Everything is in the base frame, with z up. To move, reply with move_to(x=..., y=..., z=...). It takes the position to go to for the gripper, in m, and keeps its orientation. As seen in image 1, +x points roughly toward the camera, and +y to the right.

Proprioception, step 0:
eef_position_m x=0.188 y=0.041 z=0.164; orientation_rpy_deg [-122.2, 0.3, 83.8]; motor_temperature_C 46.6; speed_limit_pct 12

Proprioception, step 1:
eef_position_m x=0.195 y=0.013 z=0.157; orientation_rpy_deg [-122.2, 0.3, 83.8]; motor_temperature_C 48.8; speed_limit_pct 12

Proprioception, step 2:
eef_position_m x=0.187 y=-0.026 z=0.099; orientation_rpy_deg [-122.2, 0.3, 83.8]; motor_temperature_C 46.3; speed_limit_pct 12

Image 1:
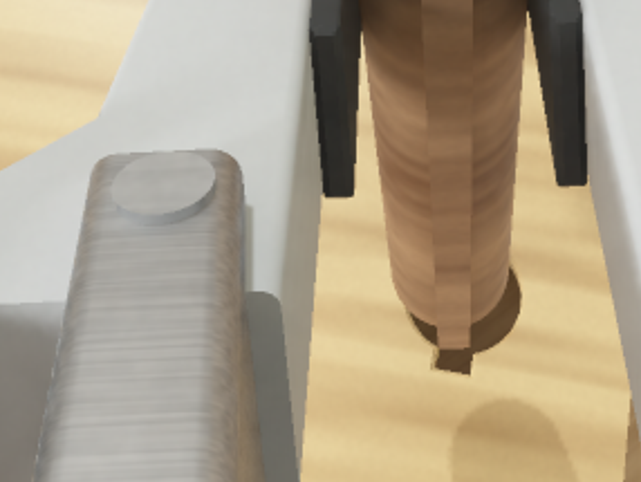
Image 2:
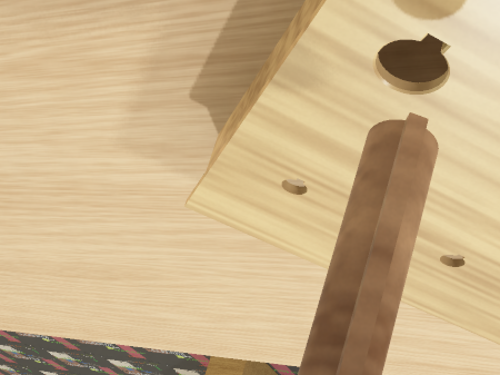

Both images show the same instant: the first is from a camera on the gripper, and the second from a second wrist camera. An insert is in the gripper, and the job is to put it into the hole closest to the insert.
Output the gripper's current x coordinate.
0.187 m
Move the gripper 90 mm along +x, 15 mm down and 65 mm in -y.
move_to(x=0.277, y=-0.091, z=0.084)
